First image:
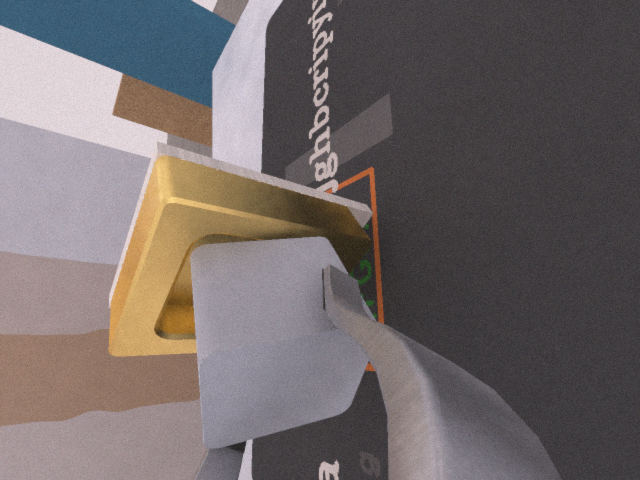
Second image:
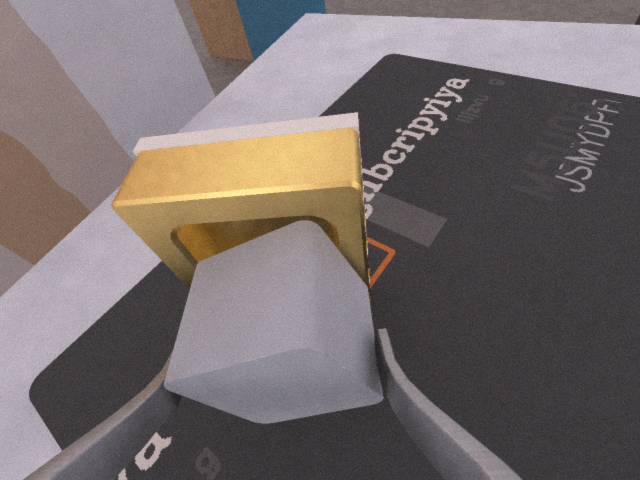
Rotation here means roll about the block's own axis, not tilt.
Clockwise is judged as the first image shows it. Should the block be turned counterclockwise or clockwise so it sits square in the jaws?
clockwise
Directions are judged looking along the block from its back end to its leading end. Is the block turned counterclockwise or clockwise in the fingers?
counterclockwise
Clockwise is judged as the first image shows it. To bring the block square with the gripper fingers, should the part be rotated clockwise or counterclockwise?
clockwise
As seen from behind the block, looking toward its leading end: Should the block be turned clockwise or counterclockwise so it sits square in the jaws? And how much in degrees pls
26° clockwise
